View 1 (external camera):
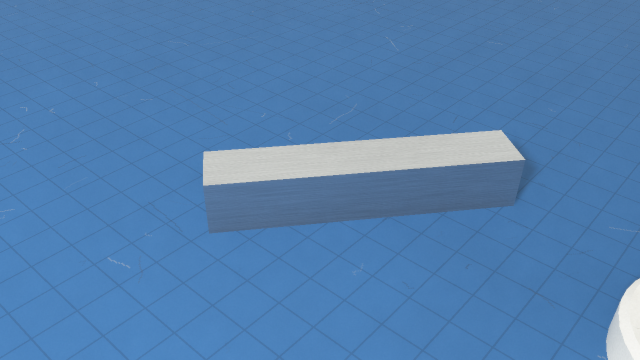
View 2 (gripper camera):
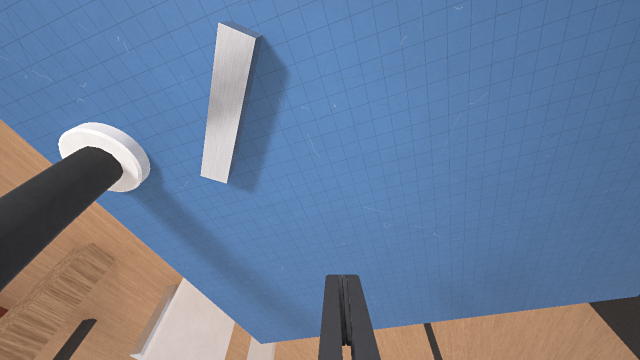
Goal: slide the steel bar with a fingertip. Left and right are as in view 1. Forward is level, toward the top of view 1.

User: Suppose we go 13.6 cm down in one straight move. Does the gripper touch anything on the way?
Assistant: No
